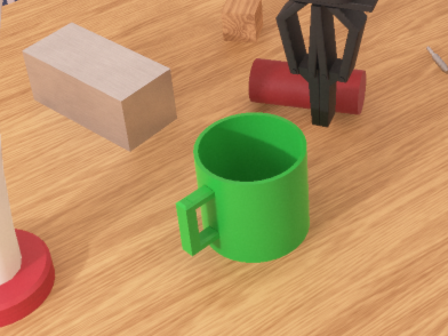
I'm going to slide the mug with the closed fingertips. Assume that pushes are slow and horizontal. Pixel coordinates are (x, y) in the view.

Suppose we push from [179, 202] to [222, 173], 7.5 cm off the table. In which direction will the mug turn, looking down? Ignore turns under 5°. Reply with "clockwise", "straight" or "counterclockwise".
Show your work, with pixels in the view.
In the view, it goes mostly right.
The center of mass is at [248, 197]. Projected to the push's height, it's at [245, 157].
The push's line passes through the center of mass.
Pushing right, through the center of mass, slides it with almost no turn.
Answer: straight
